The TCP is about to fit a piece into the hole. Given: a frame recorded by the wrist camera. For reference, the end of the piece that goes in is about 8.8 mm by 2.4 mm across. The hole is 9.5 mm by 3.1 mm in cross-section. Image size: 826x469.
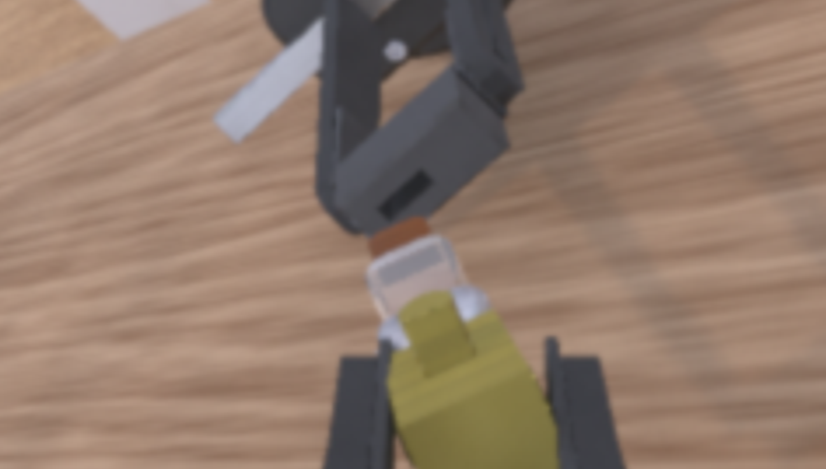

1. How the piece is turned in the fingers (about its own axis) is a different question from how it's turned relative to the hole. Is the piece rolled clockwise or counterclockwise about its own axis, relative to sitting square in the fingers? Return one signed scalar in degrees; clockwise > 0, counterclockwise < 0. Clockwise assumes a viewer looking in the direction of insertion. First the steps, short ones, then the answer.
Across its tip, its midline runs from [377, 238] to [414, 222]
Square in the fingers, that would run from [375, 232] to [415, 229]
So it's rolled about 21° counterclockwise
So: -21
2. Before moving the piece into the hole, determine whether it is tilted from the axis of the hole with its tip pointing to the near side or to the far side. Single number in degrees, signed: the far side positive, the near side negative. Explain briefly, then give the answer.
If it were straight, the piece would be seen about 26° from end-on
It's seen about 20° from end-on
Its back end leans 26 - 20 = 6° to the near side, so its tip points to the far side
So: 6
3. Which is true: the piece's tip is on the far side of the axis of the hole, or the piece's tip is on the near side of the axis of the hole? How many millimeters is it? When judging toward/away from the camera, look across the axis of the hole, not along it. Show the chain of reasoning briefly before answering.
Tip at [395, 230], hole at [405, 195]
Gap along the axis ≈ 11.7 mm
Pushed straight in, it lands at [394, 196]
Its miss has a component of 0.2 px to the far side
Scale that way ≈ 6.18 px/mm
Offset = 0.2 / 6.18 = 0.0 mm
So: 0.0 mm
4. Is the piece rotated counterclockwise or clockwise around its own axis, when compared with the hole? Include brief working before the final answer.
Across its tip, its midline runs from [377, 238] to [414, 222]
Matched to the hole, that would run from [381, 244] to [410, 216]
So it's rolled about 21° clockwise
So: Clockwise
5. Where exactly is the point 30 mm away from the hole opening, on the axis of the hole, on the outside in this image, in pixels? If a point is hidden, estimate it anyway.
[411, 293]
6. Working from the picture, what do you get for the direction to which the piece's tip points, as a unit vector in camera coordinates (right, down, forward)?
[-0.07, -0.11, 0.99]
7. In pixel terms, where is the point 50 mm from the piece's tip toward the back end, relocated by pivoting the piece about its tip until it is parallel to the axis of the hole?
[403, 441]
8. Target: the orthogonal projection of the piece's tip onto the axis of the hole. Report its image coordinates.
[407, 230]
